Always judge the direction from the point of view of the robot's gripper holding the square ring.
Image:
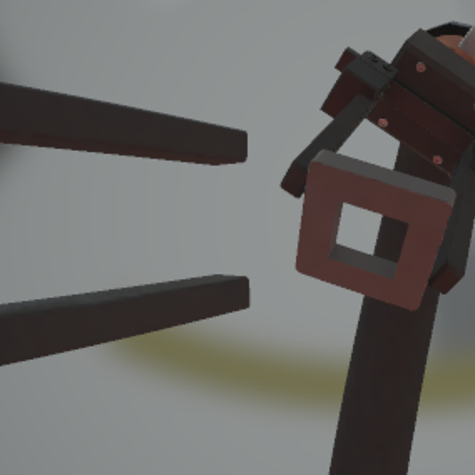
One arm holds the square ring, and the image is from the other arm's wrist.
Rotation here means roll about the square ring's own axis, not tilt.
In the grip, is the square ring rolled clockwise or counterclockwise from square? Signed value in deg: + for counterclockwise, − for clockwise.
-19
